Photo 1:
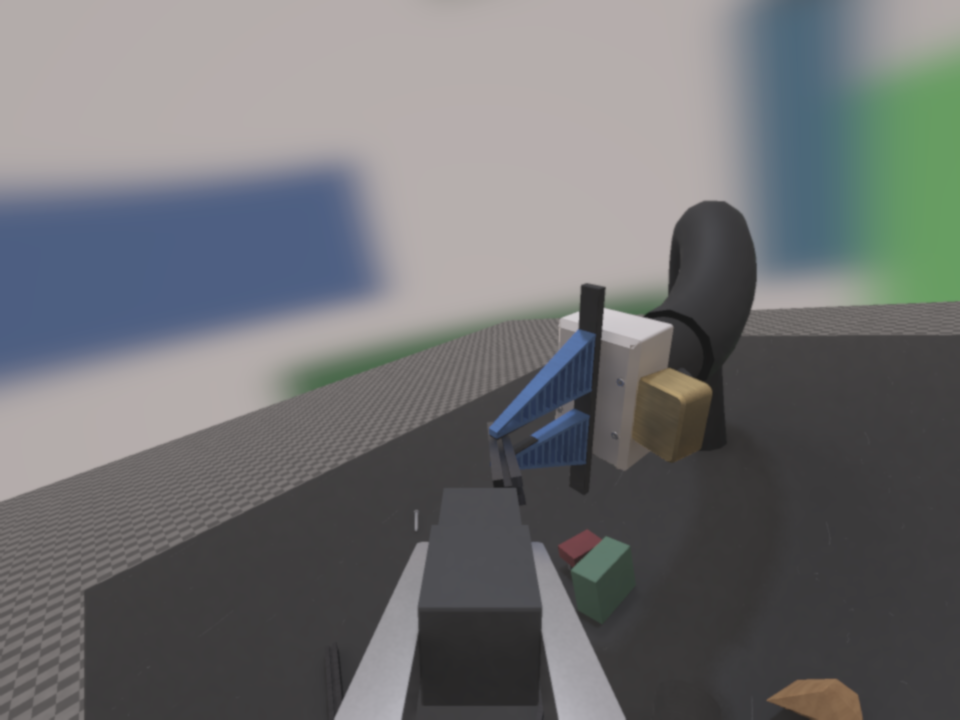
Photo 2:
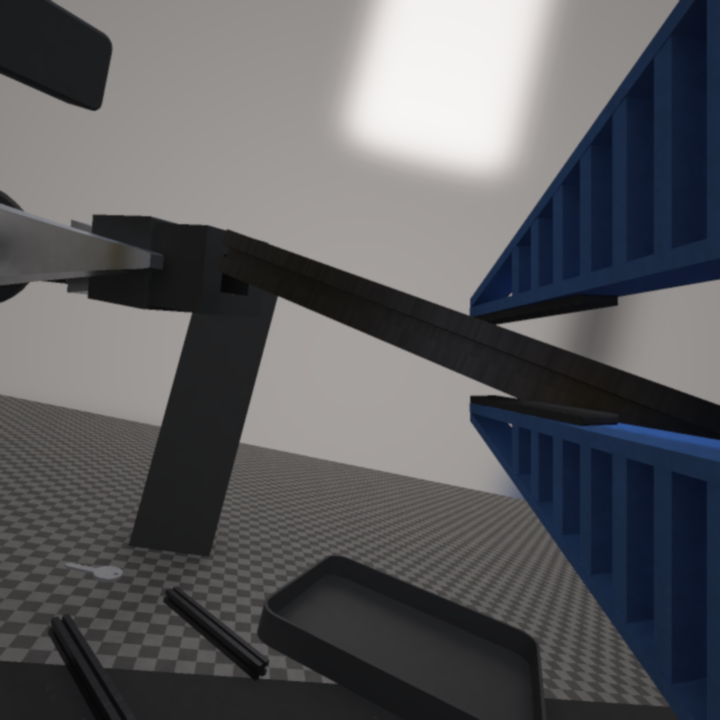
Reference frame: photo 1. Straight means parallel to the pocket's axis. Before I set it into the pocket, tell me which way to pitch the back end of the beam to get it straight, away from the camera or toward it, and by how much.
Toward the camera by 11.9°
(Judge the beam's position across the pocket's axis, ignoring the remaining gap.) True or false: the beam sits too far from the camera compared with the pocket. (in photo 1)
False
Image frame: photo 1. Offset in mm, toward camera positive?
4 mm
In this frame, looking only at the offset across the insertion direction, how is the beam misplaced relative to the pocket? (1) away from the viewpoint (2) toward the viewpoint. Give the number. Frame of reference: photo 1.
2
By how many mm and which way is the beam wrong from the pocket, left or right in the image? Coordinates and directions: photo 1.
10 mm right
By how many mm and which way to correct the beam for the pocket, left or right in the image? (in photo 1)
10 mm left
